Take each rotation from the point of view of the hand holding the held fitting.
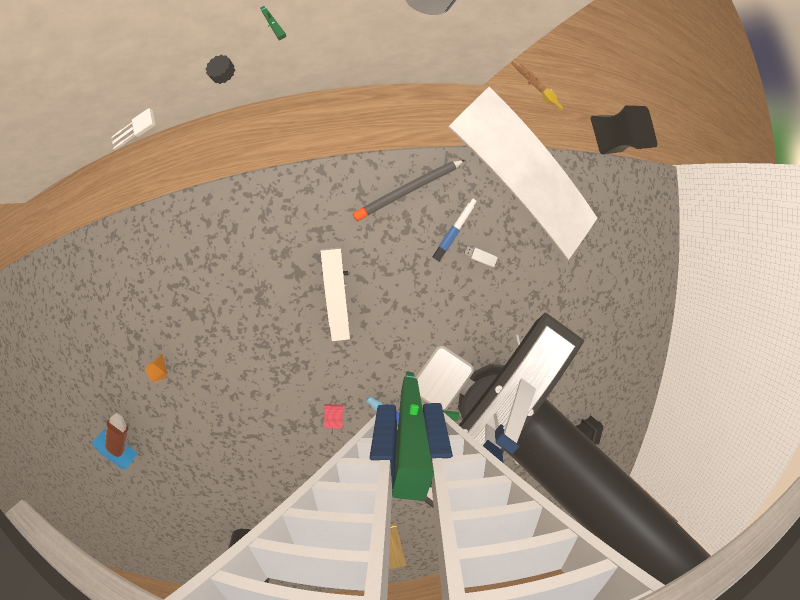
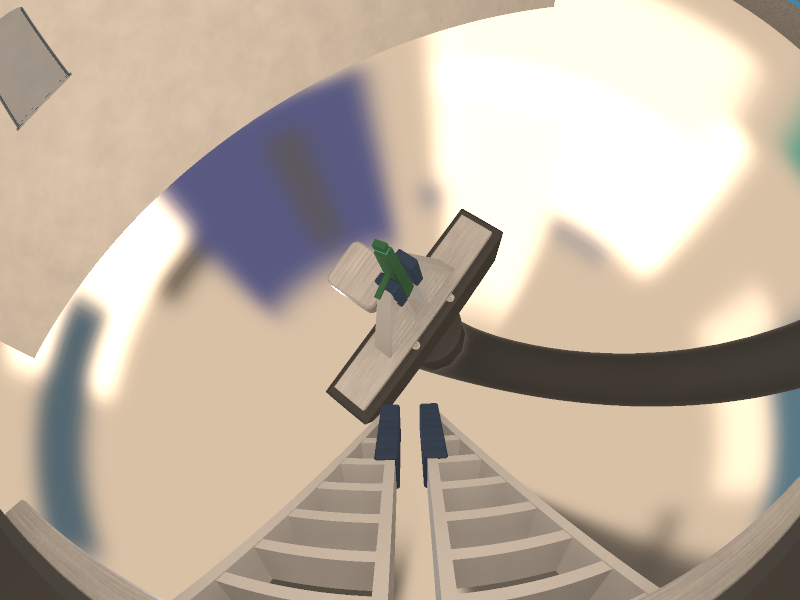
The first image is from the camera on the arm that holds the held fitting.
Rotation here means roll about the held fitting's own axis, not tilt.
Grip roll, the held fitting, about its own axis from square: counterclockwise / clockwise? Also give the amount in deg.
clockwise, 12.0°
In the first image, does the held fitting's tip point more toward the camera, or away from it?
away
